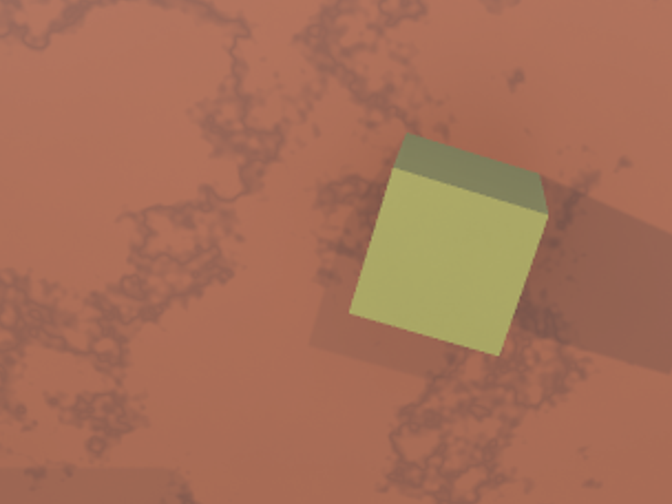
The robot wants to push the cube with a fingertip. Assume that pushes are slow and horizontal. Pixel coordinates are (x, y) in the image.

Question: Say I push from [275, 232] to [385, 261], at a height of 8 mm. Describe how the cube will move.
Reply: It slides, and turns counterclockwise by about 30° (seen from above).
